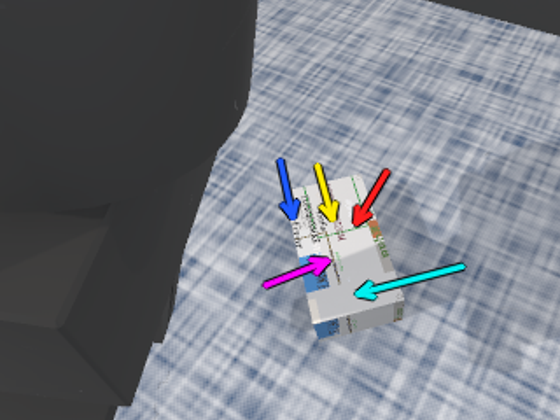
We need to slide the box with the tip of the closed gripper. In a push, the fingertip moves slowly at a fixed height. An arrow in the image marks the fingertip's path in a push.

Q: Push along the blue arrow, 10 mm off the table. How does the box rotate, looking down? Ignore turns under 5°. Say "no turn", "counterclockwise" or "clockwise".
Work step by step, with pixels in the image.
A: The push goes from [280, 160] to [292, 216].
In the image, it goes mostly down.
The center of mass is at [341, 252].
The push's line passes left of the center of mass.
Pushing down, left of the center of mass, turns it counterclockwise.
Answer: counterclockwise
